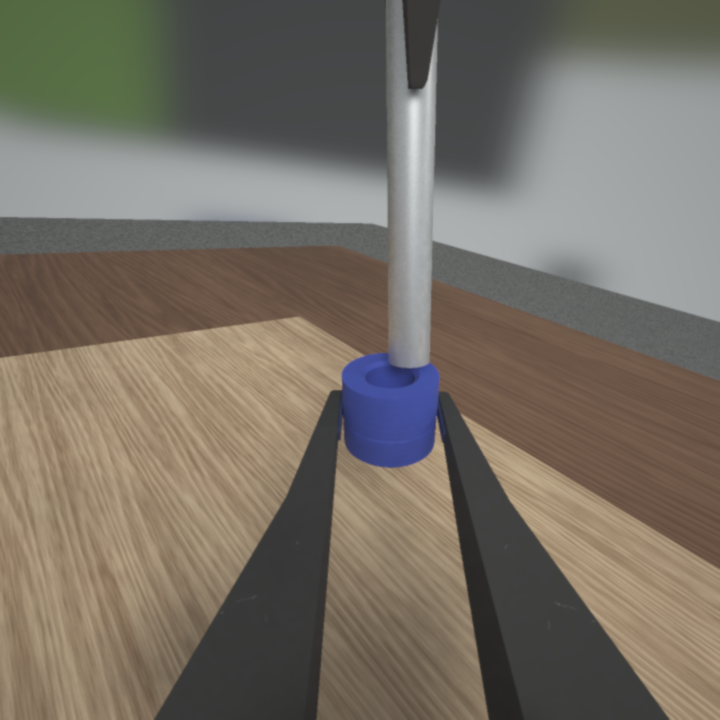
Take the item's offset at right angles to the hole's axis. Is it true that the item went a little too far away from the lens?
Yes
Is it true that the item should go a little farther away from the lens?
No
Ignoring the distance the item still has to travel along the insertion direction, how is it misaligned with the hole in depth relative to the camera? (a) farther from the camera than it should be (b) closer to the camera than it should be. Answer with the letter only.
a
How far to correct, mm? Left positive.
6.0 mm
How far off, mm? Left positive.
-6.0 mm
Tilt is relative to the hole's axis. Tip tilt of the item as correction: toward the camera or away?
As correction, the tip should be tilted 8° away from the camera.
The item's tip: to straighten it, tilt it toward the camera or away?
Away, by 8°.
